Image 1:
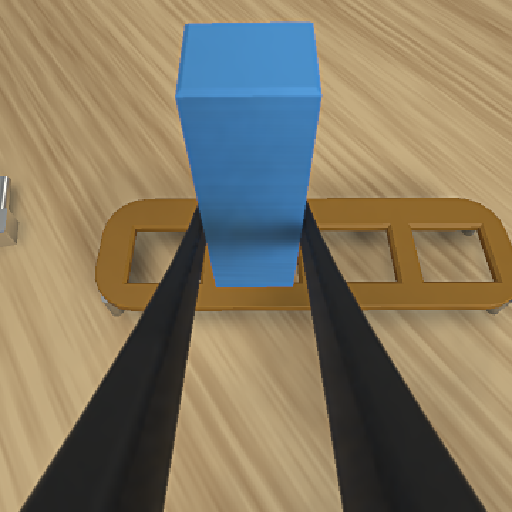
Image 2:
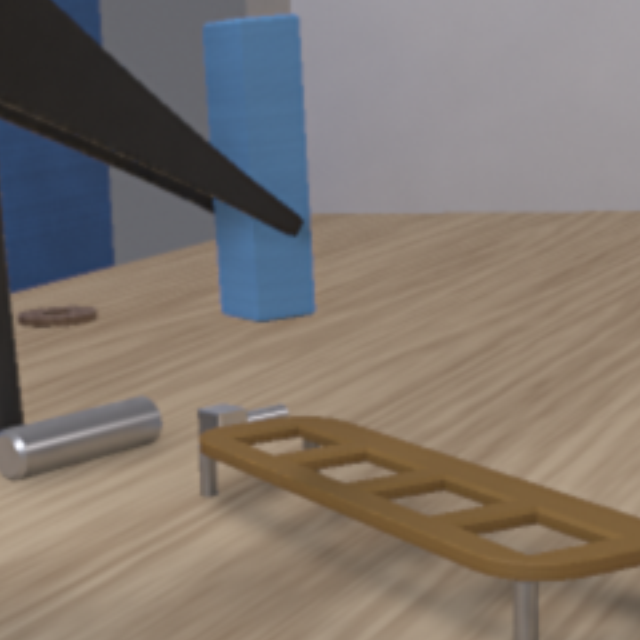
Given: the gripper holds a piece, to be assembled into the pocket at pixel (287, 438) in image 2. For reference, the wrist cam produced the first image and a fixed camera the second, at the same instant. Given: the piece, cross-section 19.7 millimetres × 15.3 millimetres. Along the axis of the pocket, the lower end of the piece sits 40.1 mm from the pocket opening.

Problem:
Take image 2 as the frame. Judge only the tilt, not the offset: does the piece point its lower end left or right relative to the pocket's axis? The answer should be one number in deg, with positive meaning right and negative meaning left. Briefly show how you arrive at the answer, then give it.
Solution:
Lower end at (267, 315)
50 mm back along its center line: (255, 108)
If it were straight, that would be at (260, 108)
The difference has a component of 4.9 px left
At about 4.25 px/mm, that's 4.9 / 4.25 = 1.2 mm
Its top leans asin(1.2 / 50) = 1° that way, so its lower end points right
=> +1

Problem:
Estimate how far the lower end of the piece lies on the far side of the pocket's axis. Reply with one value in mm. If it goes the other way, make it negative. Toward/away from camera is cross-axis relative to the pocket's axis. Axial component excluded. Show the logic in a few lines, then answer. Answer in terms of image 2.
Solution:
Image 2: lower end at (267, 315), pocket at (287, 438)
Image 1: lower end at (254, 260), pocket at (166, 253)
Let g be the gap along the axis, d the offset away from image 2's camera, and s the offset to the right in image 2
s ≈ -3.8 mm
In image 2 it looks 30.2 mm out along the axis: 0.97 g + 0.23 d = 30.2
In image 1 it looks 21.2 mm across the axis (right is positive): -0.63 d + 0.78 s = 21.2
Solving: g = 40.2 mm, d = -38.4 mm
=> -38.4

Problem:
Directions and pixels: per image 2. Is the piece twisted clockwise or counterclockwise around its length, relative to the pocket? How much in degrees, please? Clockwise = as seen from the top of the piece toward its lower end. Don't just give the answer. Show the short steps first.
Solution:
Across its lower end, its midline runs from (242, 319) to (292, 311)
Matched to the pocket, that would run from (243, 319) to (292, 311)
So it's rolled about 0°
=> 0 degrees
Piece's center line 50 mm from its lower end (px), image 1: (251, 144)
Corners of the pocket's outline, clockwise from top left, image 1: (134, 227), (203, 226), (200, 281), (125, 281)
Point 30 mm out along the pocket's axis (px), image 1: (151, 210)
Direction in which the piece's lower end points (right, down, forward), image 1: [0.01, 0.58, 0.82]
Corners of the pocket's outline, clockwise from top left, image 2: (229, 435), (298, 424), (347, 441), (275, 453)
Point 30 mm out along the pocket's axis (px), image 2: (283, 329)
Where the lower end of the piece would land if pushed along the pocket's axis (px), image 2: (273, 474)
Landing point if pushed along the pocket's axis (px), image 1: (254, 311)
